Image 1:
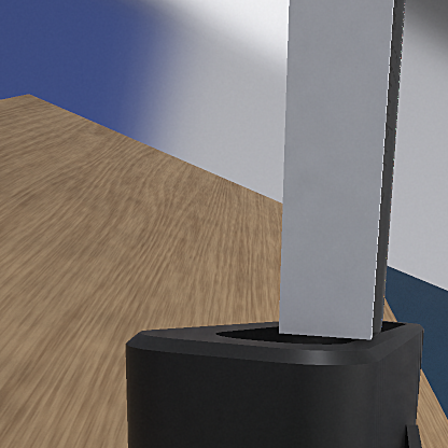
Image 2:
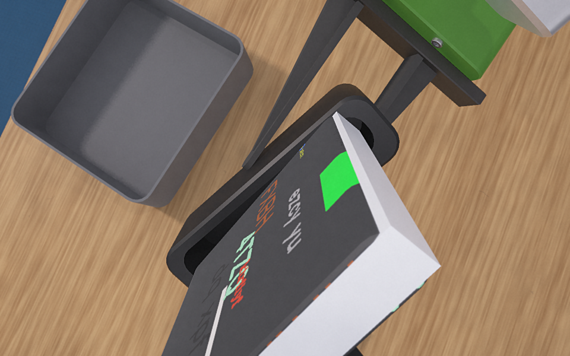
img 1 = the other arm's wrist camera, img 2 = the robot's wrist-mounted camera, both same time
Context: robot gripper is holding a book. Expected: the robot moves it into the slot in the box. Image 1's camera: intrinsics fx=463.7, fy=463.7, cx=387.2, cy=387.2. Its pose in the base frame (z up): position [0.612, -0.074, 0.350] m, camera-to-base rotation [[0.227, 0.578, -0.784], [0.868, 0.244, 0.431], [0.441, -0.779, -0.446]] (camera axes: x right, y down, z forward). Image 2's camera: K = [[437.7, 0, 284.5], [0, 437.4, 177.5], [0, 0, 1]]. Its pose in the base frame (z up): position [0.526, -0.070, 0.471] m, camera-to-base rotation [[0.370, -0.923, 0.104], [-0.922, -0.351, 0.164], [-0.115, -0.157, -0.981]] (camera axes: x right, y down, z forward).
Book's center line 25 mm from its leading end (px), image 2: [266, 240]
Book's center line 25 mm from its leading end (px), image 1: [359, 191]
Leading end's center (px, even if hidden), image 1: [351, 322]
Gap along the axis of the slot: 0.7 mm

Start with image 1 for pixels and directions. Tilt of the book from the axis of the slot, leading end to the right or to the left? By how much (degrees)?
0°

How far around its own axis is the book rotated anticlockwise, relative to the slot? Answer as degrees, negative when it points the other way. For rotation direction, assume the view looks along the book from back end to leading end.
+8
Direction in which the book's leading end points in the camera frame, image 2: [0.02, -0.33, 0.94]
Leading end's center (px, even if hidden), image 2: [270, 208]
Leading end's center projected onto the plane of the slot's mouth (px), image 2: [270, 207]
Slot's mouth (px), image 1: [349, 326]
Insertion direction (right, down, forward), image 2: [0.02, -0.33, 0.94]
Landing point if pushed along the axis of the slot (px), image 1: [351, 326]
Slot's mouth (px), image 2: [273, 204]

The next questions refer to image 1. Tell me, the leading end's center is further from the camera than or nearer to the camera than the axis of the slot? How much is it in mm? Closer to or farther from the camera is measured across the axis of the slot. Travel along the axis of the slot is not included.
1.4 mm further

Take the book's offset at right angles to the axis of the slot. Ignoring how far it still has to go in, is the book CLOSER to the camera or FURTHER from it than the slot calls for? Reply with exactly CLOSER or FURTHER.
FURTHER
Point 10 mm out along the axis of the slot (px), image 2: [272, 216]

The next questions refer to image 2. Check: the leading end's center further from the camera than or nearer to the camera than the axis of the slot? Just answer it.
Further
